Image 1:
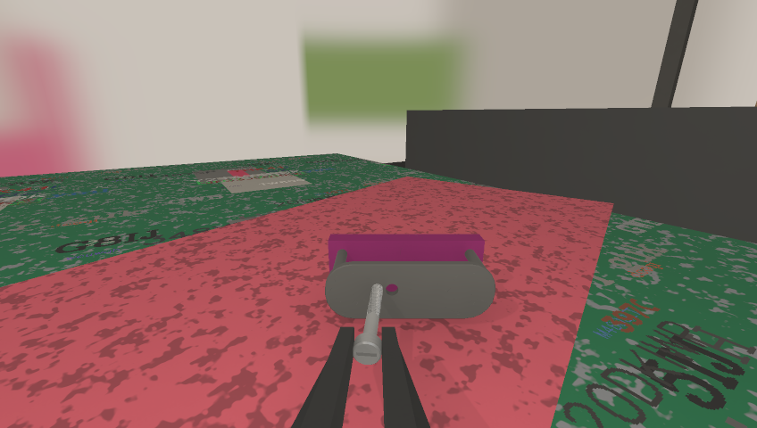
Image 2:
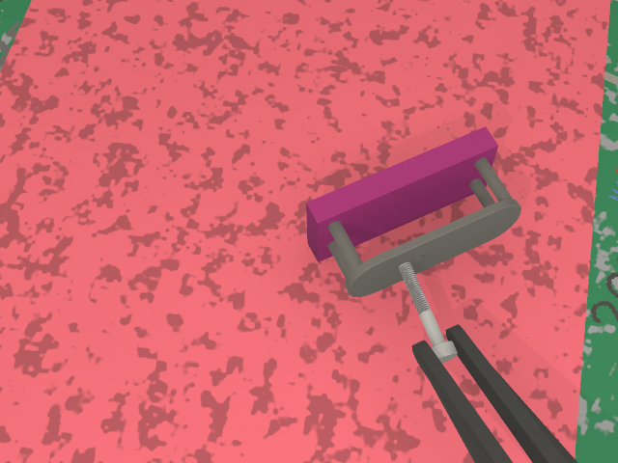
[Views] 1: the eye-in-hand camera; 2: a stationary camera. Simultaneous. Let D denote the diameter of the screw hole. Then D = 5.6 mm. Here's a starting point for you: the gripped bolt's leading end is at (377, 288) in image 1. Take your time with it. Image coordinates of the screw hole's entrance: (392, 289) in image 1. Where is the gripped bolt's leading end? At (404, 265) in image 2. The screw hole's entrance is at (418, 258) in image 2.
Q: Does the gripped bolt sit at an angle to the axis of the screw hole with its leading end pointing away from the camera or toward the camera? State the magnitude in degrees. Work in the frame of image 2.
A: toward, 1 deg
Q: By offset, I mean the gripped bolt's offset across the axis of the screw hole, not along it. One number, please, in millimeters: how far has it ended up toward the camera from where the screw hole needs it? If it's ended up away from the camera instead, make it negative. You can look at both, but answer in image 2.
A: +2.6 mm
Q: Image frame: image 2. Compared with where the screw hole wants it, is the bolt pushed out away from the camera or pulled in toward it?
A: Pulled in
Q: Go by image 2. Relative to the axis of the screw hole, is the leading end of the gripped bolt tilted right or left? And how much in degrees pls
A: right, 6 deg
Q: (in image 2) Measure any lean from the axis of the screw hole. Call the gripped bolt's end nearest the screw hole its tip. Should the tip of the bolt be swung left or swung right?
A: It should be swung left.
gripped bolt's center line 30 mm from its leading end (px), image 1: (369, 336)
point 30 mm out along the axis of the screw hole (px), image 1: (395, 334)
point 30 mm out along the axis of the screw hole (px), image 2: (458, 326)
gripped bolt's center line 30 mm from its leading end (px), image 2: (436, 337)
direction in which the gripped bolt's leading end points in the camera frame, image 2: [-0.35, -0.86, 0.39]
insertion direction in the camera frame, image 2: [-0.43, -0.80, 0.42]
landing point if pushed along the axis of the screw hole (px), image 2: (403, 264)
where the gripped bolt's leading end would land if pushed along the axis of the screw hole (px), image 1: (377, 288)
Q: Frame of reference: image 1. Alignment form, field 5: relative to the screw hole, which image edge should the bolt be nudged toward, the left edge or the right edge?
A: Right edge
